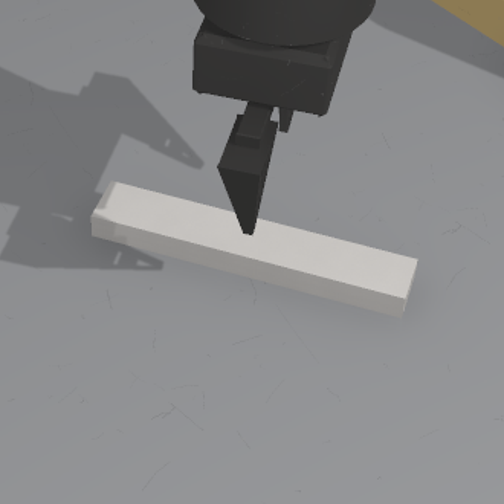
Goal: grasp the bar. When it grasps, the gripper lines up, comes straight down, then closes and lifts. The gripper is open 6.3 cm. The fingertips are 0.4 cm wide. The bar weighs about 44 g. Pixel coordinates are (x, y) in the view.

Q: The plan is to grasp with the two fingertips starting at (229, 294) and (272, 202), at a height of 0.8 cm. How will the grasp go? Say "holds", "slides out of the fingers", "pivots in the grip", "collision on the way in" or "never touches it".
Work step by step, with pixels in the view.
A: Way in: clear.
The fingers overlap it by 0.5 cm from their tips.
Width at the pads: 2.5 cm
Once gripped, the pads press on it head-on.
Weight: about 44 g
Center of mass: (251, 247), 0.1 cm horizontally from the middle of where it's gripped
The pads can hold that.
Answer: holds
